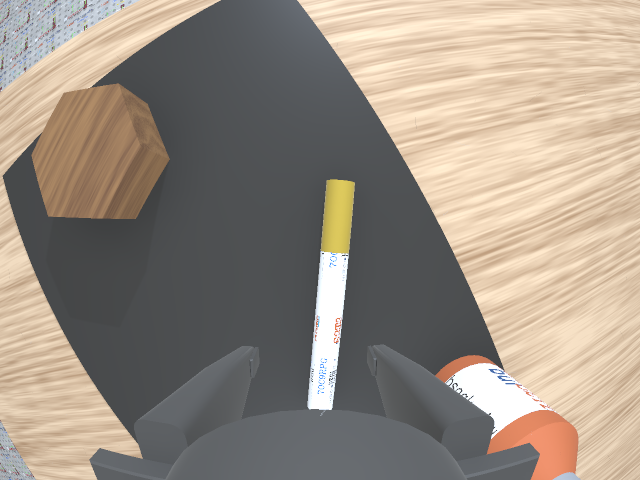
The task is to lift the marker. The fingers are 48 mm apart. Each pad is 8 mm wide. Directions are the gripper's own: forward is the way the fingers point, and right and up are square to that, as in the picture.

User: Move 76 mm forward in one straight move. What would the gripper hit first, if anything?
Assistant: The table
